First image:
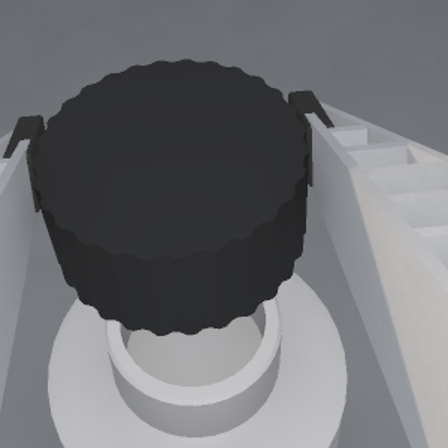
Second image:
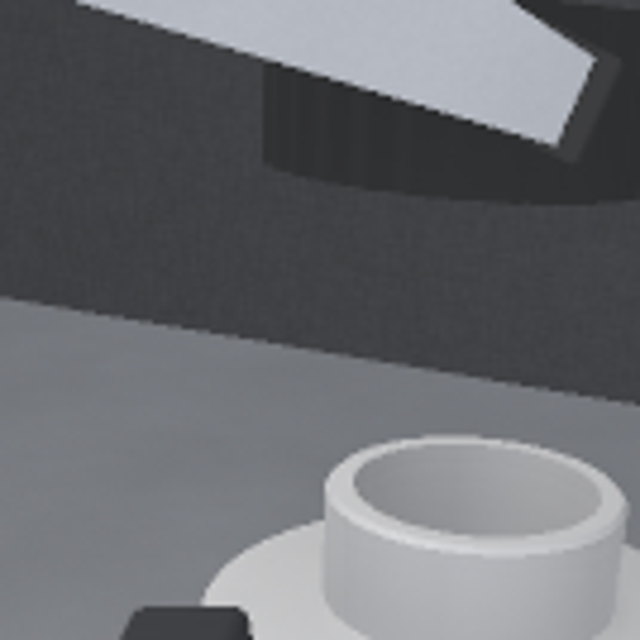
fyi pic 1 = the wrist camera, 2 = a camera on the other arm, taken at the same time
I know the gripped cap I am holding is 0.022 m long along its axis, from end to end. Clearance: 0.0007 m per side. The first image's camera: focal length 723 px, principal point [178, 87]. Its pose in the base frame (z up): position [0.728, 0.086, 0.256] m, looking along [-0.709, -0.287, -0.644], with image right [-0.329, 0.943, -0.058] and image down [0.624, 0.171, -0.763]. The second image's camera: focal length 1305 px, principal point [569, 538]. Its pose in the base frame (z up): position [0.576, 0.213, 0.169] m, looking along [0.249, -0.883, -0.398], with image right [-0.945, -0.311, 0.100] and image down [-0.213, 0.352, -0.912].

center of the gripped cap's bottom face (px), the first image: [179, 222]
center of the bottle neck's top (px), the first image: [192, 316]
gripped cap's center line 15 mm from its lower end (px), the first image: [172, 171]
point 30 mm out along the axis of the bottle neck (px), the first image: [186, 239]
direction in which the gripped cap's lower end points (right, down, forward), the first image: [0.09, 0.76, 0.65]
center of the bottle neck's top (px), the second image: [478, 486]
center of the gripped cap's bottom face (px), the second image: [456, 174]
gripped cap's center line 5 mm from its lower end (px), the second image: [459, 134]
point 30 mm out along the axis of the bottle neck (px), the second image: [494, 279]
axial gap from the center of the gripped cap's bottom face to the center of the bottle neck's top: 43.2 mm
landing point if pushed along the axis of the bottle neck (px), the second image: [437, 481]
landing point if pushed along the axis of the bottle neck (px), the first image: [189, 339]
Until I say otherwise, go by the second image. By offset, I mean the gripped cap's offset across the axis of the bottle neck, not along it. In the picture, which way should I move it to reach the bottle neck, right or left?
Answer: right
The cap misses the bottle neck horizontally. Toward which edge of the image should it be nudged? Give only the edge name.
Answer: right
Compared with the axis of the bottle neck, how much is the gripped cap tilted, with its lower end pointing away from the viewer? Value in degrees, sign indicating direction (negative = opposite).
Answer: -2
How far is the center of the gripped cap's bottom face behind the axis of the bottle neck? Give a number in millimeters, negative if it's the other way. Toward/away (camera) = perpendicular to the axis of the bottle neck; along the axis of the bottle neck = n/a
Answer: 0.9
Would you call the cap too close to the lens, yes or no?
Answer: No
